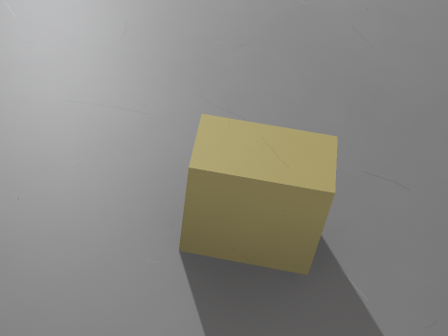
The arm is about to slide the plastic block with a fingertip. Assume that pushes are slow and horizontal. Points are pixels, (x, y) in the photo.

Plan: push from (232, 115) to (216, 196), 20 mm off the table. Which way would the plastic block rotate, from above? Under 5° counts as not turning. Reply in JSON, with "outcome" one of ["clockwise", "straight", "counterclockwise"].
{"outcome": "counterclockwise"}
